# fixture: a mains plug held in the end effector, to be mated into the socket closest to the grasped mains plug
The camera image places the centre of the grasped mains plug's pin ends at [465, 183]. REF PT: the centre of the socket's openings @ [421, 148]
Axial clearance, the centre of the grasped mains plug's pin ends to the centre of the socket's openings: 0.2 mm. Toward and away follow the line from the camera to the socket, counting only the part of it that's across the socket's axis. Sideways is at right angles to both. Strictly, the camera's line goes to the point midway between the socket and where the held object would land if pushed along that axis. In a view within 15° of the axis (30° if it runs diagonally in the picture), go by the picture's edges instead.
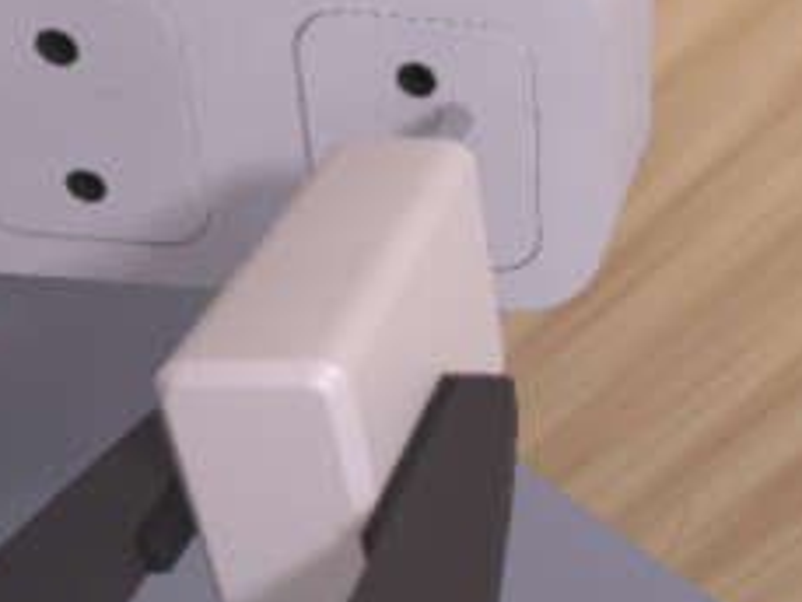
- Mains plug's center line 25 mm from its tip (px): [404, 295]
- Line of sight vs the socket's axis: 34.0°
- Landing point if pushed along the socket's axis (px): [465, 182]

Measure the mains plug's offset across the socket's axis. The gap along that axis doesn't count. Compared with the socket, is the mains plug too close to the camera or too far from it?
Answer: Too far

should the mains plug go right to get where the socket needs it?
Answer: no

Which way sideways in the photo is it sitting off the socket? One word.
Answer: right

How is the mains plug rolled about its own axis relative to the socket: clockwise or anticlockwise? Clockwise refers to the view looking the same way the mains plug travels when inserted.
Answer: Anticlockwise

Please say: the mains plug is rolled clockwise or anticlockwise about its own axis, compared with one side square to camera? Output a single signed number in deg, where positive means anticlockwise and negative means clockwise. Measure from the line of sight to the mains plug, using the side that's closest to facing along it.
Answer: 30.5

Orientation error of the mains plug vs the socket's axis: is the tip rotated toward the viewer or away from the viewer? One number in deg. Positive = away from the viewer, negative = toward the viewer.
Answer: 1.4

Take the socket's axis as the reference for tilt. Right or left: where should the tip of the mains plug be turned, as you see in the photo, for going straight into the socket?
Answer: right

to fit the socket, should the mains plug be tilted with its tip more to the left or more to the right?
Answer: right
